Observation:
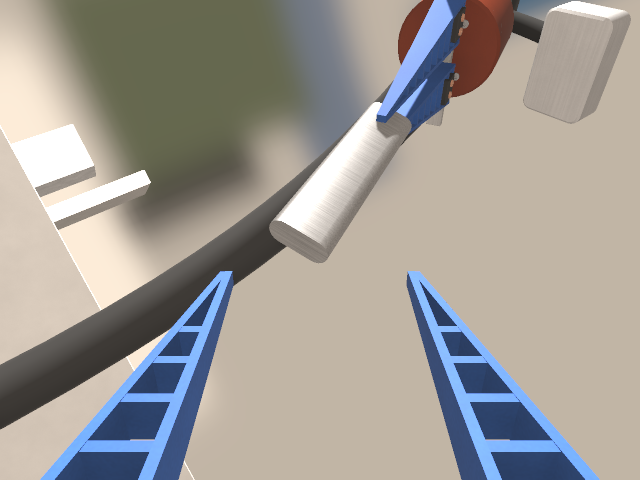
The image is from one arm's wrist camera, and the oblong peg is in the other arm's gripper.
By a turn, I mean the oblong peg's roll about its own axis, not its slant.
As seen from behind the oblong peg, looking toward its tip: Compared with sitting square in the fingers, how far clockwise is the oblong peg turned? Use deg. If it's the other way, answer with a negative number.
-21

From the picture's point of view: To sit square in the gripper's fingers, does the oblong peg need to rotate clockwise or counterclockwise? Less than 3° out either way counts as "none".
Counterclockwise

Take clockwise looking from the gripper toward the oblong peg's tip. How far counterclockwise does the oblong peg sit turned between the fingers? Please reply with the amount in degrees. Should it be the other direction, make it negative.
21

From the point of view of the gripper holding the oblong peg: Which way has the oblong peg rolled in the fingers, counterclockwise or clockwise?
Counterclockwise
